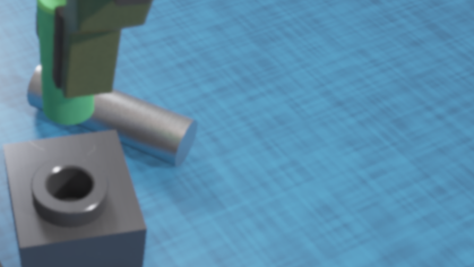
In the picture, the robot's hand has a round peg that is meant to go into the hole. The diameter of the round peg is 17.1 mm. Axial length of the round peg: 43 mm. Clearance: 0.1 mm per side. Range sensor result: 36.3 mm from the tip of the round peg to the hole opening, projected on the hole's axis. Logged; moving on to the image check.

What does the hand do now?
It's lined up and straight, so slide it straight in.
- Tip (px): (68, 109)
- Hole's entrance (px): (69, 183)
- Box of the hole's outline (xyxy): [46, 166, 92, 200]
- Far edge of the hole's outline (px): (69, 166)
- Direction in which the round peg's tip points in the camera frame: [-0.01, 0.65, 0.76]
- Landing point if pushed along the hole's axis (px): (70, 183)
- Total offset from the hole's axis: 0.1 mm
